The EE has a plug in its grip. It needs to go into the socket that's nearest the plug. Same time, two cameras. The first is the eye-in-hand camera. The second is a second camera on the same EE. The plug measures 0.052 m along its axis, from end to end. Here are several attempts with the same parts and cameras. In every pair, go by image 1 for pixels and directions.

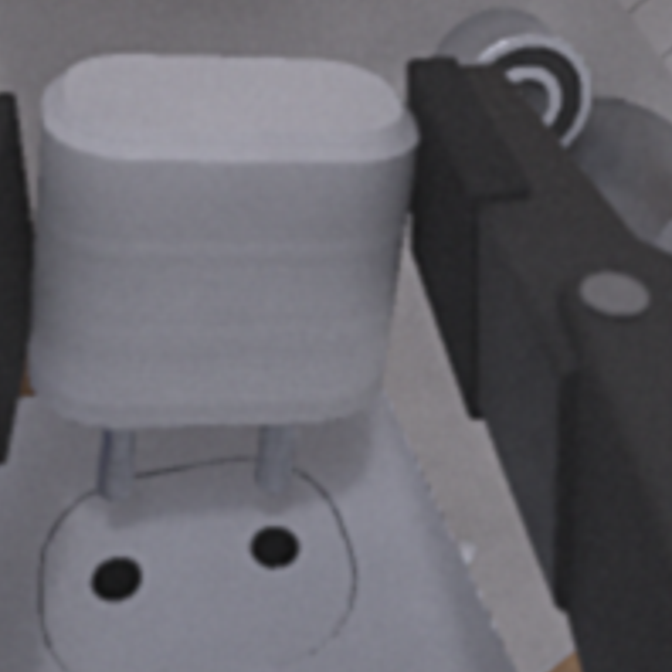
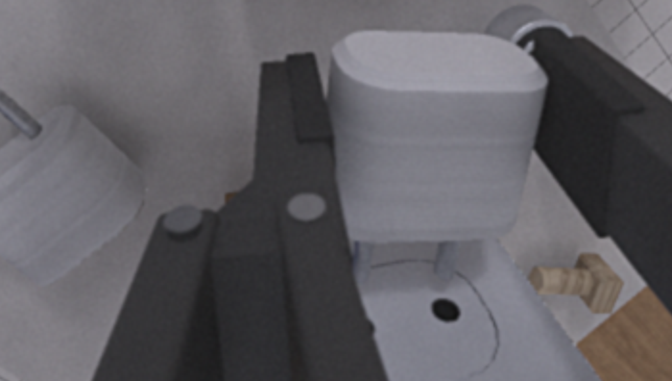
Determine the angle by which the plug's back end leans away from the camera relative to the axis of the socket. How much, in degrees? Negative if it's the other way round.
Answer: +0.9
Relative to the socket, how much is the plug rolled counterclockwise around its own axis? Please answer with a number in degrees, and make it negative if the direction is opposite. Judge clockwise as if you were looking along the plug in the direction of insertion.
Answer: -3.1
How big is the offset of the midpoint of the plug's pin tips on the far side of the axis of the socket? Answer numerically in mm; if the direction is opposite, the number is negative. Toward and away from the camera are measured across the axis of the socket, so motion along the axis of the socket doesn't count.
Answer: +3
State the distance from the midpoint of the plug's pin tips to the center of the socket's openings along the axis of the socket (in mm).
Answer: 8 mm

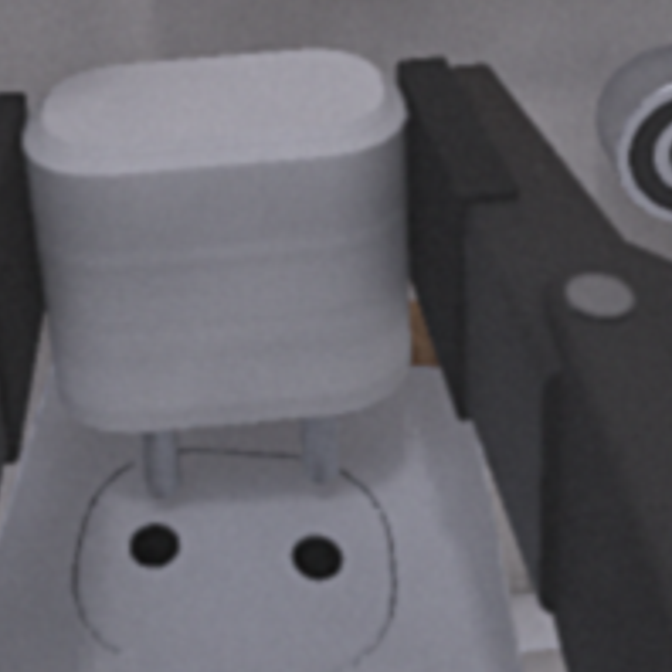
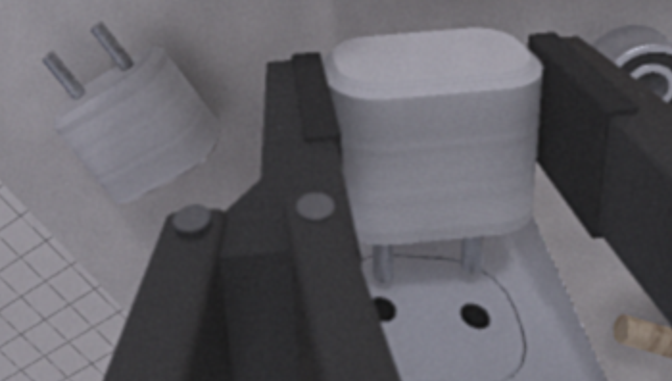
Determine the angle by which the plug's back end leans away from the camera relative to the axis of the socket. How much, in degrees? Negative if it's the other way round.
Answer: +0.5
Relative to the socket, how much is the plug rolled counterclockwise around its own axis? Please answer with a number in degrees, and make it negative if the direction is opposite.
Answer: +7.1
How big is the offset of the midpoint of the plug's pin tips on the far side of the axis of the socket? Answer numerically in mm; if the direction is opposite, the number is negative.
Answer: +6
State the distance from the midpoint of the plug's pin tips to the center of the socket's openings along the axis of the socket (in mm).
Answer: 4 mm

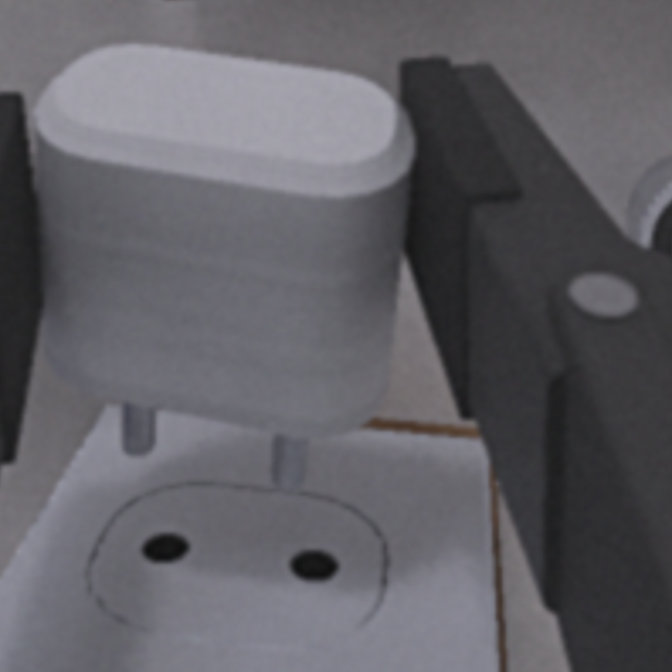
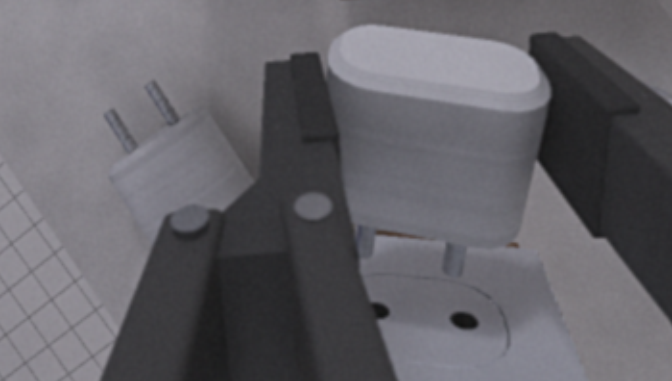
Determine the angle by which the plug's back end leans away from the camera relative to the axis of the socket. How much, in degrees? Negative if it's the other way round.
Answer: -18.4
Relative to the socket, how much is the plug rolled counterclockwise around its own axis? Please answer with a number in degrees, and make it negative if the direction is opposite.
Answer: -1.0
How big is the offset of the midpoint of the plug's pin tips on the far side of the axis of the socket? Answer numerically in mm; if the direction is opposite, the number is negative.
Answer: -2
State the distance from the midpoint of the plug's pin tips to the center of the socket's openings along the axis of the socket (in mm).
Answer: 13 mm
